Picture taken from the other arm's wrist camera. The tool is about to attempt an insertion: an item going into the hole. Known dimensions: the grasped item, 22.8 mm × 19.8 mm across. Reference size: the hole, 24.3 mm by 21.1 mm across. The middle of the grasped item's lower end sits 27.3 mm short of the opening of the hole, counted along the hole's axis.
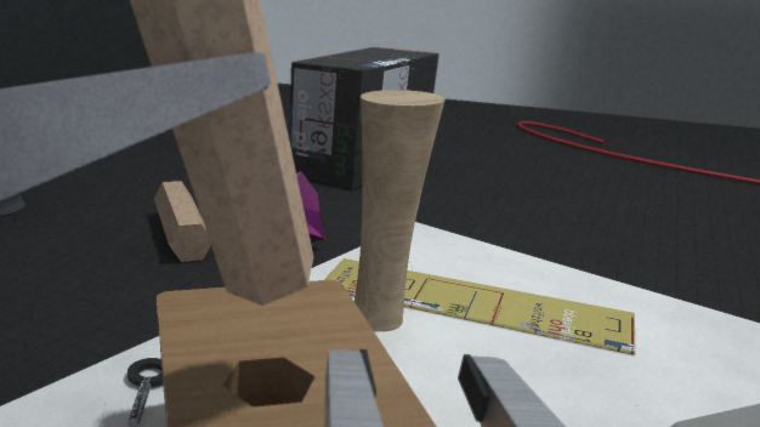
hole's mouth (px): (269, 380)
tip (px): (270, 274)
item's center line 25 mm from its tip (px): (246, 184)

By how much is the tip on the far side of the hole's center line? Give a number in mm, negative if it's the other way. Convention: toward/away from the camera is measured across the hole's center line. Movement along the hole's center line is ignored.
5

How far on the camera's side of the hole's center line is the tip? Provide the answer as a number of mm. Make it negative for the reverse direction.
-5

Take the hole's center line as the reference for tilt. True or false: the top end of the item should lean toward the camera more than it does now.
False

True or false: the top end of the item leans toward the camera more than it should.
True

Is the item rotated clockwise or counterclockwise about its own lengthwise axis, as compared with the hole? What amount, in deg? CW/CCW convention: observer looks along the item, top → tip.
counterclockwise, 8°

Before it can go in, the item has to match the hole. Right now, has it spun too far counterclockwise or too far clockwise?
counterclockwise

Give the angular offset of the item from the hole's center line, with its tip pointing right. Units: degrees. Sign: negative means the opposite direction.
13
